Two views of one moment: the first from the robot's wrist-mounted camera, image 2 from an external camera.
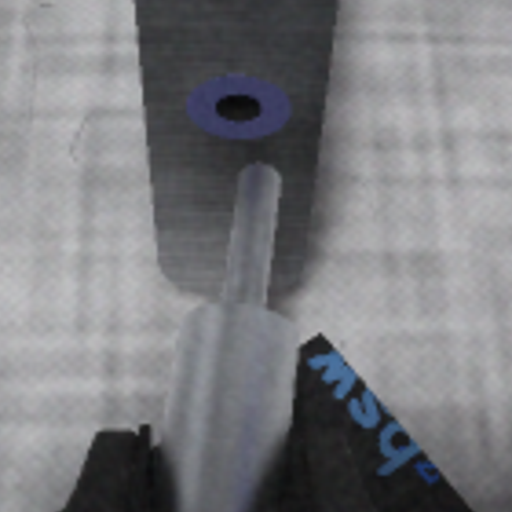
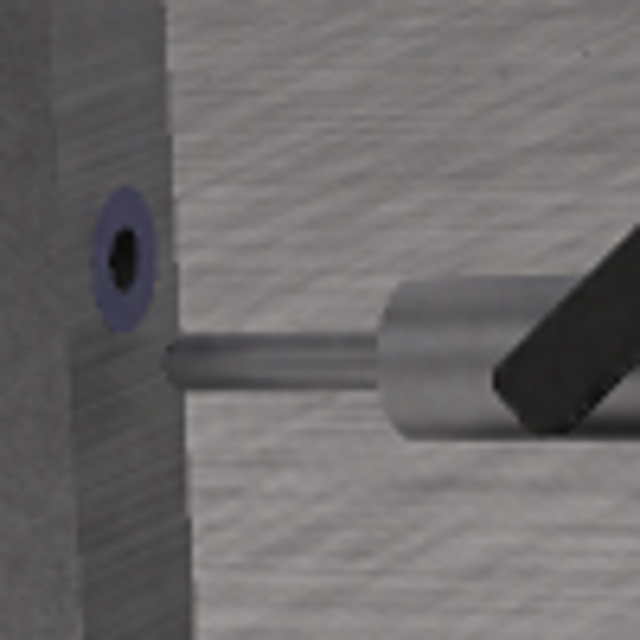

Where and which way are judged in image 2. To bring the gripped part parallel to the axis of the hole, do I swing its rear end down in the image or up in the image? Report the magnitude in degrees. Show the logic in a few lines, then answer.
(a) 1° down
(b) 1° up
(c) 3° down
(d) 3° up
Tip at [175, 363]
20 mm back along its center line: [445, 359]
If it were straight, that would be at [457, 373]
The difference has a component of 13.9 px up in the image
At about 15.57 px/mm, that's 13.9 / 15.57 = 0.9 mm
Its rear end leans asin(0.9 / 20) = 3° that way, so its tip points down in the image
Answer: c

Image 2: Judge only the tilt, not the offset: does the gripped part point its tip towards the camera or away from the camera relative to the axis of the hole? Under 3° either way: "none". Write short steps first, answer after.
If it were straight, the gripped part would be seen about 64° from end-on
It's seen about 59° from end-on
Its rear end leans 64 - 59 = 5° towards the camera, so its tip points away from the camera
Answer: away

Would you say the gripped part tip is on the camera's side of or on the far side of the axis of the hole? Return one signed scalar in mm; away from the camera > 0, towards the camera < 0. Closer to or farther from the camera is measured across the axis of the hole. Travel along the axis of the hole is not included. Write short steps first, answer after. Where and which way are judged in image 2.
Image 2: tip at [175, 363], hole at [124, 259]
Image 1: tip at [260, 172], hole at [238, 108]
Let g be the gap along the axis, d the offset away from image 2's camera, and s the offset downward in image 2
s ≈ 6.7 mm
In image 2 it looks 3.5 mm out along the axis: 0.9 g + 0.44 d = 3.5
In image 1 it looks 2.4 mm across the axis (right is positive): 0.98 d - 0.18 s = 2.4
Solving: g = 2.1 mm, d = 3.7 mm
Answer: 3.7

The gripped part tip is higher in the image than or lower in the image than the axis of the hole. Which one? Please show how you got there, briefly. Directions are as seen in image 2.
Tip at [175, 363], hole at [124, 259]
Gap along the axis ≈ 2.1 mm
Pushed straight in, it lands at [145, 362]
Its miss has a component of 101.9 px down in the image
Scale that way ≈ 15.26 px/mm
Offset = 101.9 / 15.26 = 6.7 mm
Answer: lower
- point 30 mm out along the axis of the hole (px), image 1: [223, 412]
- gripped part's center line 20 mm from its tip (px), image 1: [236, 354]
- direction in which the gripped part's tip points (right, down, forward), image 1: [0.13, -0.89, 0.43]
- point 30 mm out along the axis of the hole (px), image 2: [551, 272]
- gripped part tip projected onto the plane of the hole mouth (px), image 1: [261, 154]
